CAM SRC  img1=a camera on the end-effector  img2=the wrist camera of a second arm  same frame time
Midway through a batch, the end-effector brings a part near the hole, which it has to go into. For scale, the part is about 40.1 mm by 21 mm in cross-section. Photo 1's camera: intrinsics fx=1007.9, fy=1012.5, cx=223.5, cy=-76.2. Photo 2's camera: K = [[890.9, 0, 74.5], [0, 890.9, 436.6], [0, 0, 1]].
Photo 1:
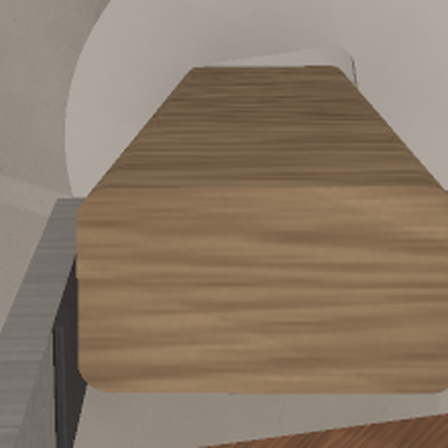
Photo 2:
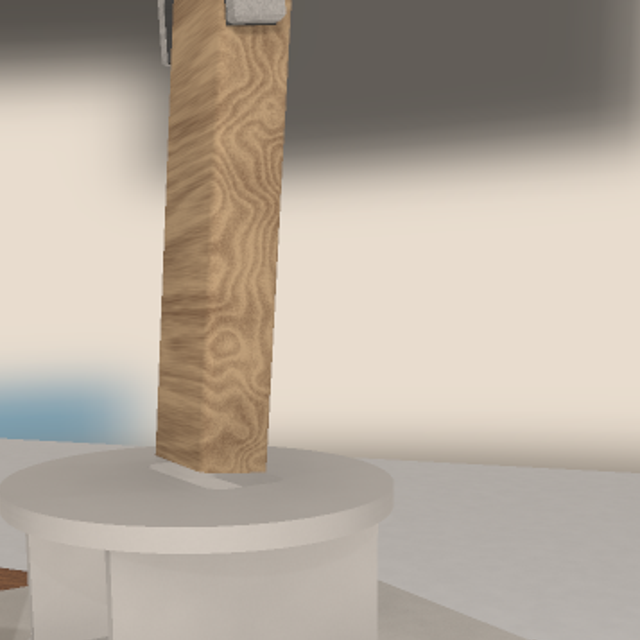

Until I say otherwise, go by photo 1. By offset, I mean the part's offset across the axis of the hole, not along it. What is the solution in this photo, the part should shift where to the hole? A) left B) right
B

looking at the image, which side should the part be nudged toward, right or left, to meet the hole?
right

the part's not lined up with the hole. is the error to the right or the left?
to the left

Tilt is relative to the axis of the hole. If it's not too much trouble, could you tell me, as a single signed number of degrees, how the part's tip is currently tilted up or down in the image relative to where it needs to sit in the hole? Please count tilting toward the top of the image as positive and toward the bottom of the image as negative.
-5°

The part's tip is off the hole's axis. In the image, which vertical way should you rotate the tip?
Up

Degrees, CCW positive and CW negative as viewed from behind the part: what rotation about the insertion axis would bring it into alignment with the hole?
7°

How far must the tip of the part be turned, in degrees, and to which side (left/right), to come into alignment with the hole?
2 degrees, left

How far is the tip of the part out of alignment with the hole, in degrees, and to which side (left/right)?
2 degrees, right
